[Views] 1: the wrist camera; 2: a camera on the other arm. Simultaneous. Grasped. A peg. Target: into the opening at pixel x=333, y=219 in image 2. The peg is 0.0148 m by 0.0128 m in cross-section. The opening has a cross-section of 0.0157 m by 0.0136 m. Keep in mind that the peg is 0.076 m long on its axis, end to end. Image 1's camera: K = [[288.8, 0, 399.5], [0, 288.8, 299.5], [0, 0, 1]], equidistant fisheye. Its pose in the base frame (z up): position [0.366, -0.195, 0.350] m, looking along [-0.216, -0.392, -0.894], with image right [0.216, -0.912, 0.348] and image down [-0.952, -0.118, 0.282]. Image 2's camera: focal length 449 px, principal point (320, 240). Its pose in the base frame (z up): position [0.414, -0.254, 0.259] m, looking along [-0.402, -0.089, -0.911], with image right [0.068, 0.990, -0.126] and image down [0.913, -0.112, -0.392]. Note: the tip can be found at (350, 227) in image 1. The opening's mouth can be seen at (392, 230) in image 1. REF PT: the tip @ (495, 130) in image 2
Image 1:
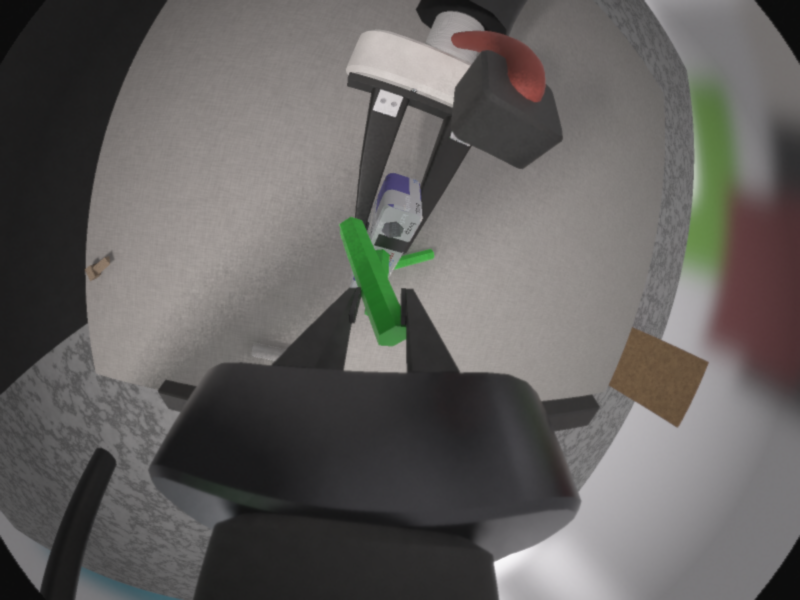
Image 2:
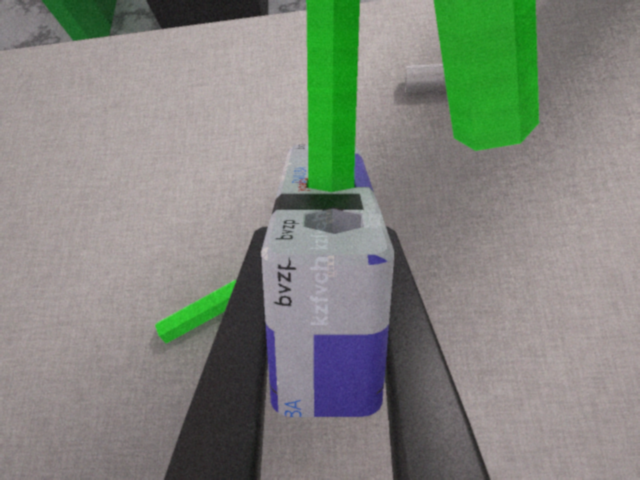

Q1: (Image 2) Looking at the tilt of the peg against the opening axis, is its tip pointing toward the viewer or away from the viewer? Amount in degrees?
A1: Away, 14 degrees

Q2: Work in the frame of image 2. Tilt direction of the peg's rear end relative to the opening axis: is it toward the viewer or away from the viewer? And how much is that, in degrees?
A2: Toward, 14 degrees

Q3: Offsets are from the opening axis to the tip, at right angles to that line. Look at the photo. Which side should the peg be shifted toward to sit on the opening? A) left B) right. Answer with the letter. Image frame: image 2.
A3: A

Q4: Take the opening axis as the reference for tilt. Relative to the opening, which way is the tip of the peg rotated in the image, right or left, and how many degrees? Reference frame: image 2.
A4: Right, 15 degrees

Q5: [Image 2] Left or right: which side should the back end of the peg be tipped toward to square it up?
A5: Right

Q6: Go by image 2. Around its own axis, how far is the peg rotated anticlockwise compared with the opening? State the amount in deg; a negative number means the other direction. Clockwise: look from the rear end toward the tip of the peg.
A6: 15

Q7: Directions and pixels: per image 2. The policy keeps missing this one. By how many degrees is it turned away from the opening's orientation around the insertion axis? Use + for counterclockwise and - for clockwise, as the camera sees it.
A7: 15°

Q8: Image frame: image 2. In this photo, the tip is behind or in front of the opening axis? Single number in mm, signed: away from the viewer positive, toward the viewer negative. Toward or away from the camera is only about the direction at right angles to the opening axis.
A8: -6.7

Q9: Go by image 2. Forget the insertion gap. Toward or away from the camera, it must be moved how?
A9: Away from the camera
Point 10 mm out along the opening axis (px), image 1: (392, 240)
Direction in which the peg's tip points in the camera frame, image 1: [-0.34, -0.73, 0.59]
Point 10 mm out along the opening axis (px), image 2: (334, 178)
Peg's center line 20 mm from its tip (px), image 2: (484, 17)
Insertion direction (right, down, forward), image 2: [0.00, 0.91, 0.42]
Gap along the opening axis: 22.9 mm
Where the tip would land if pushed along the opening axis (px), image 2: (476, 242)
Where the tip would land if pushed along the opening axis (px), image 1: (355, 203)
